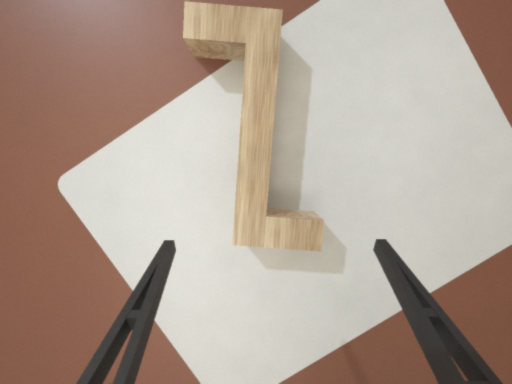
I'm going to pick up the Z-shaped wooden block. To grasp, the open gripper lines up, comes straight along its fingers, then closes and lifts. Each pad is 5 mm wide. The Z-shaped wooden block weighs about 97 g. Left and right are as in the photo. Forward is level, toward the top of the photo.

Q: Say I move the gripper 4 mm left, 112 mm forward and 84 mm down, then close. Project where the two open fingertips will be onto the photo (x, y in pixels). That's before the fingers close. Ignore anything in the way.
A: [201, 6] and [316, 6]

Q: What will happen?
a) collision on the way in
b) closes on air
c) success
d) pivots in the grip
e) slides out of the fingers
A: b

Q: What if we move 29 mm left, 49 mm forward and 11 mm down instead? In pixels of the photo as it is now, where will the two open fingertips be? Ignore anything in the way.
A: [94, 95] and [284, 95]

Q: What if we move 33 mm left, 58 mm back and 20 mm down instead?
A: [113, 367] and [270, 366]

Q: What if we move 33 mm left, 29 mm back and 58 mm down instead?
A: [144, 265] and [266, 264]

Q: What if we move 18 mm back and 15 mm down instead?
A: [186, 281] and [356, 280]

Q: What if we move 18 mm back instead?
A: [176, 296] and [372, 295]

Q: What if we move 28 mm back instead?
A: [177, 327] and [370, 326]

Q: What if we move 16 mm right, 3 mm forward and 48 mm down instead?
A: [234, 210] and [367, 210]

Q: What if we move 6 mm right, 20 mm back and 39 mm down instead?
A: [212, 261] and [352, 261]
